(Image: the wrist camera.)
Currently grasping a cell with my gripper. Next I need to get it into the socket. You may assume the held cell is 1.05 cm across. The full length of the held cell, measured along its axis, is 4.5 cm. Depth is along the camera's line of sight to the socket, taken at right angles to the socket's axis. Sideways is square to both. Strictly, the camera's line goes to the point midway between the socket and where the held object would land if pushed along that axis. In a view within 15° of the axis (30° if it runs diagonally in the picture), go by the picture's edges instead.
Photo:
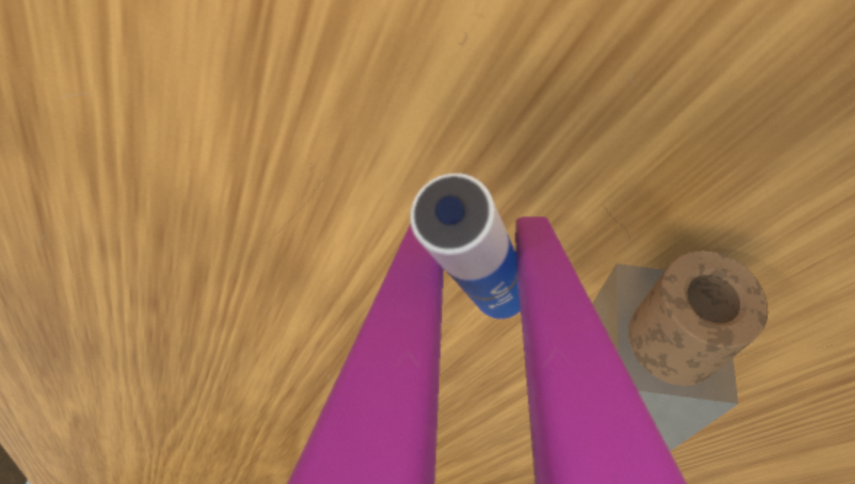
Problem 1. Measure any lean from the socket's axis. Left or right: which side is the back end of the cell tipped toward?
Left
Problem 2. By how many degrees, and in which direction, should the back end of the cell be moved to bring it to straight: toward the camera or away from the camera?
22°, away from the camera
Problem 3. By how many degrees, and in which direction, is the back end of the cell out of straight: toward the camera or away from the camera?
22°, toward the camera
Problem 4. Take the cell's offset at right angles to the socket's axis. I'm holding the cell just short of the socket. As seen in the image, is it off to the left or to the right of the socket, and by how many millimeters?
To the left, 34.4 mm
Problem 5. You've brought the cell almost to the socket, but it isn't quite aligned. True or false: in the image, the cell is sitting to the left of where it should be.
True
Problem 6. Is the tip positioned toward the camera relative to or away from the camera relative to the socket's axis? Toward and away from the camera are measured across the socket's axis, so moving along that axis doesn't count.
toward
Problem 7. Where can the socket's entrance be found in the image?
(715, 296)
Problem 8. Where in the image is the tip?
(501, 291)
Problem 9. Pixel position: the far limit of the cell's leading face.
(515, 268)
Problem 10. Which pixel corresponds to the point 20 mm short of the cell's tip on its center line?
(483, 263)
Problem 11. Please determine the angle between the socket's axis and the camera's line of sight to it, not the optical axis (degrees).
37
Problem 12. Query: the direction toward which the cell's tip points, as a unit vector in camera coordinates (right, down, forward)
[0.17, 0.27, 0.95]
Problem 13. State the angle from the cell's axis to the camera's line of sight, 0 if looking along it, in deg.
15
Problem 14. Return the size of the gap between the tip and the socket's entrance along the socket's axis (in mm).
5.2
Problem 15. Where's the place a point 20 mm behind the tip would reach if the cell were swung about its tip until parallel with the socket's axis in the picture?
(520, 233)
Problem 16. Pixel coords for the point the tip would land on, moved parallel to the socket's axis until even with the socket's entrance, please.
(497, 303)
